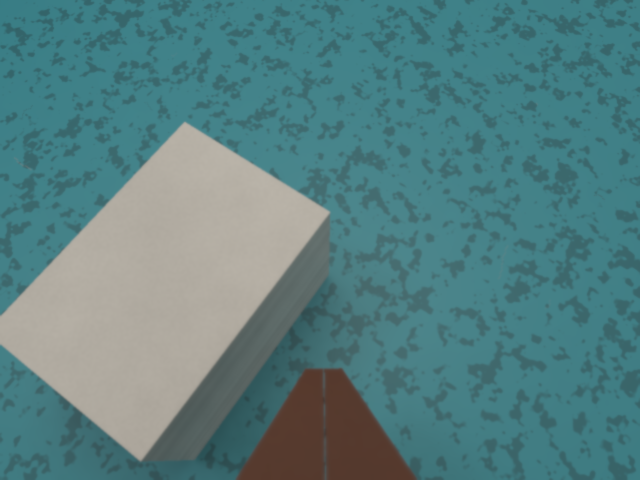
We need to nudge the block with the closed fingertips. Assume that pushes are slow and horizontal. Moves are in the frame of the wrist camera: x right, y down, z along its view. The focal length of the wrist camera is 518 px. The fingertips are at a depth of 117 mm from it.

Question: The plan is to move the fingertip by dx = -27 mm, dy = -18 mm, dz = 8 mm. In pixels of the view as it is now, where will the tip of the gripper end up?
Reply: [211, 308]

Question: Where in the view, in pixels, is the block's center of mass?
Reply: [189, 297]

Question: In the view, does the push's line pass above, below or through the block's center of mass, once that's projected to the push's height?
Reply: Through it

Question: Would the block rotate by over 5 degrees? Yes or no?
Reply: No

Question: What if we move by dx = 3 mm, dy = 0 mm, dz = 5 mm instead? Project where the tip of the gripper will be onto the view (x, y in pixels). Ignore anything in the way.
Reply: [337, 385]

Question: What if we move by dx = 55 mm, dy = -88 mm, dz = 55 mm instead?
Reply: [487, 79]

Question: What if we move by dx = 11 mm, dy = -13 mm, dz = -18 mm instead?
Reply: [380, 352]

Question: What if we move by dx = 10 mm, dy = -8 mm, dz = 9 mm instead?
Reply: [364, 349]

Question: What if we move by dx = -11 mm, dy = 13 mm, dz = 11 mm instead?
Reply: [279, 431]
